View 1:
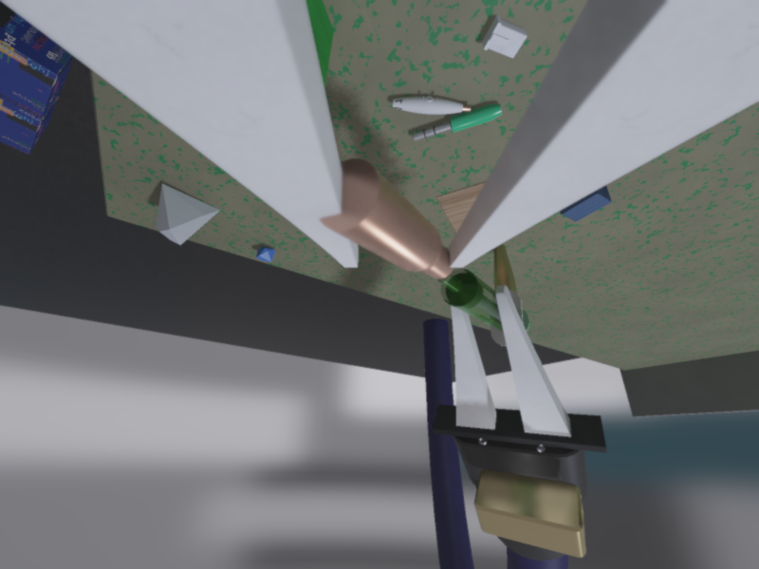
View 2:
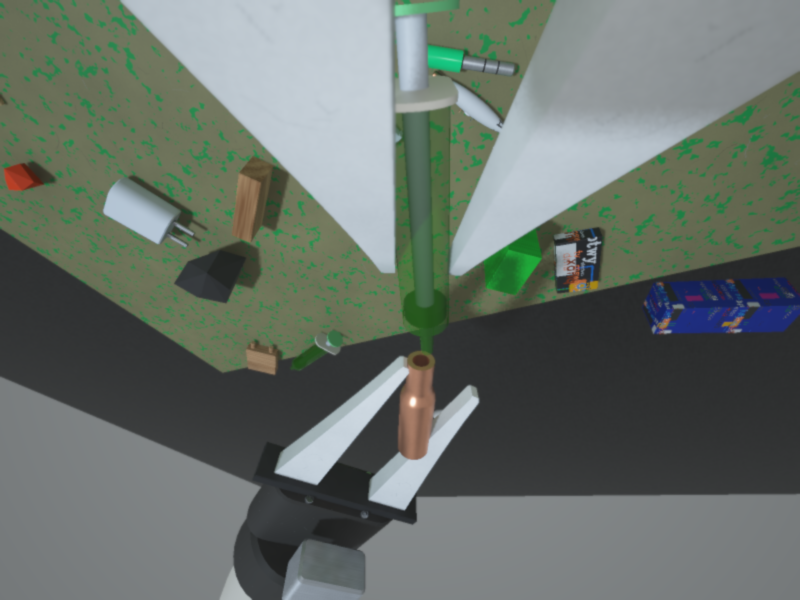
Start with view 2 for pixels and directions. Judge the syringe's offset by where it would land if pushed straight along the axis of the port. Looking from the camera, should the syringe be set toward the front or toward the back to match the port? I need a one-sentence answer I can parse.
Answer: It should be set toward the back.

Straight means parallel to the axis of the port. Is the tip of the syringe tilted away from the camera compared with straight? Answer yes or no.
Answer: yes

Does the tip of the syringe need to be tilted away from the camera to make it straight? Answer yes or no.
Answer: no

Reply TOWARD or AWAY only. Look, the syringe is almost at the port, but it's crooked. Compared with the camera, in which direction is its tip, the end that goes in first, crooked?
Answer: AWAY

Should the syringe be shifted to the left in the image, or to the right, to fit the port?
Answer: It should be shifted to the left.

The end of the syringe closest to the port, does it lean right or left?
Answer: It leans right.

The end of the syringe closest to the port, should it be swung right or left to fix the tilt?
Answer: It should be swung left.
